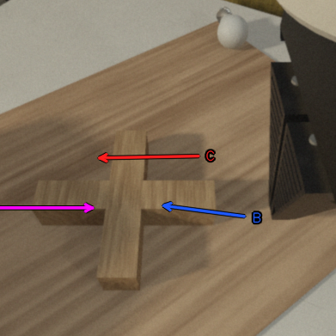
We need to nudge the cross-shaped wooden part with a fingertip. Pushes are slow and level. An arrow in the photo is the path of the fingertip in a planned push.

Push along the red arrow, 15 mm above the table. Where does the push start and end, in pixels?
From (198, 156) to (99, 157)

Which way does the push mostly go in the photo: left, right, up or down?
left

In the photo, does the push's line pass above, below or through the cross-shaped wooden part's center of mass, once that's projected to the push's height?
Above it

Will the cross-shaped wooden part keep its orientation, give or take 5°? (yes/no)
no
